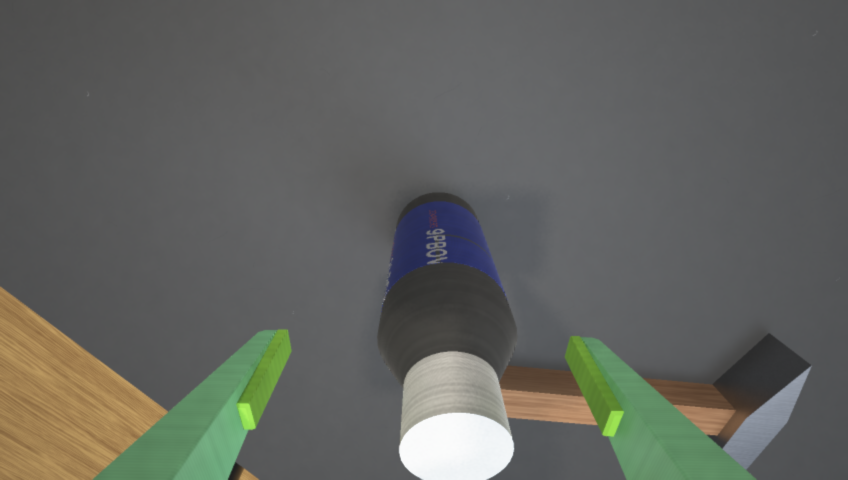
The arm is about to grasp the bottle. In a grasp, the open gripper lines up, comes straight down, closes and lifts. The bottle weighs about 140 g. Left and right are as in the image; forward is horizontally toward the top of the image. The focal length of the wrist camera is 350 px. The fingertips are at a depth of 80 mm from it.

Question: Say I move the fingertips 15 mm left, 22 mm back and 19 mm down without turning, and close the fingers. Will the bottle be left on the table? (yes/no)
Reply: yes

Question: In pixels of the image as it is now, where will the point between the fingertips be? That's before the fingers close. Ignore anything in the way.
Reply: (377, 353)

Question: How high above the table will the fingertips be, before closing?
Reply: 103 mm

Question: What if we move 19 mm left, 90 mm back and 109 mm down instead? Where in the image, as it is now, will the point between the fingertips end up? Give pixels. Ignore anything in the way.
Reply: (396, 330)

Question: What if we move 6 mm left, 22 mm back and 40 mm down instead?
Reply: (411, 311)
